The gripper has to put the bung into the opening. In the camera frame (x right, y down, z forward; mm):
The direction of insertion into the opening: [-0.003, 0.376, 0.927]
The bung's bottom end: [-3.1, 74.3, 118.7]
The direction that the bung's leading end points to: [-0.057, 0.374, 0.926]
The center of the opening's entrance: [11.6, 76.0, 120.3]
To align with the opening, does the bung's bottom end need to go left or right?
Right
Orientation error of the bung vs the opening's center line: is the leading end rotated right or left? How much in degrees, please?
Left, 3°
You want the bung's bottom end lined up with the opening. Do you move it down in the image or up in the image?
Down
